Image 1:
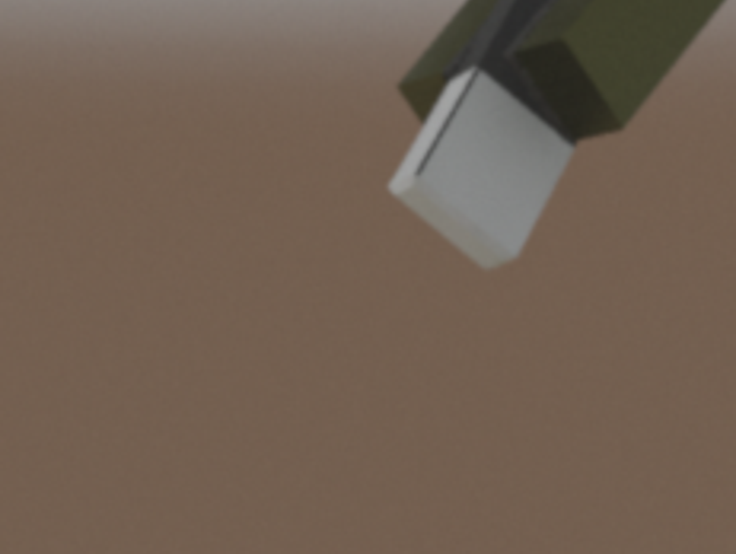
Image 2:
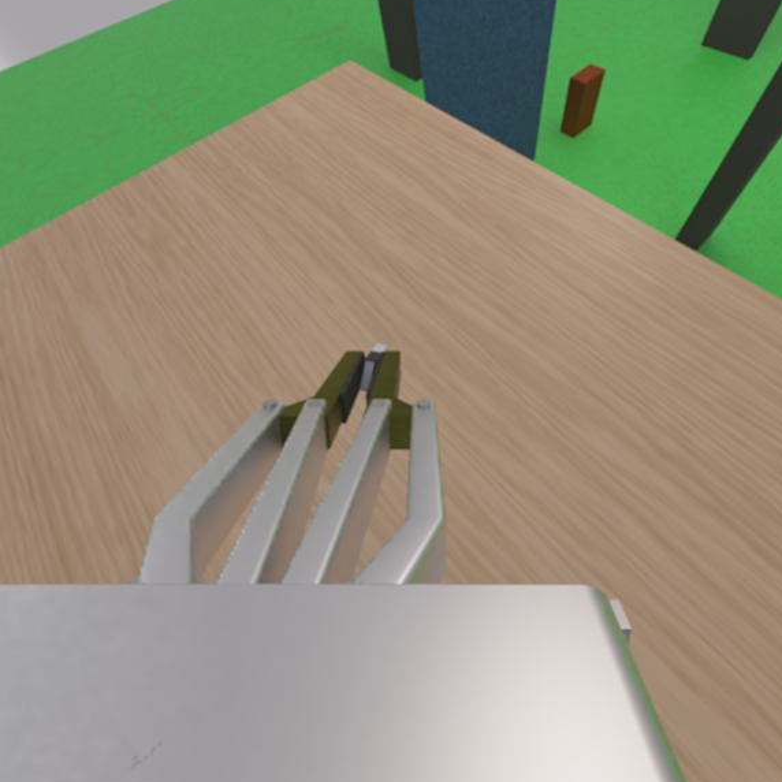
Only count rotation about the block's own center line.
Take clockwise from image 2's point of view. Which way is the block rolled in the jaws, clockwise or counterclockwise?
clockwise
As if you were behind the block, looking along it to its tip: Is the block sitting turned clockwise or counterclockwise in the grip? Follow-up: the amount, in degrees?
clockwise, 13 degrees
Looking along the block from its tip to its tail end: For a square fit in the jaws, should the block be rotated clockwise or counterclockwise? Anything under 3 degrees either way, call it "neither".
clockwise
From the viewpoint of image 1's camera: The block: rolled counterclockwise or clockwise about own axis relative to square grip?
counterclockwise
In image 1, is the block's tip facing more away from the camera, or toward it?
toward
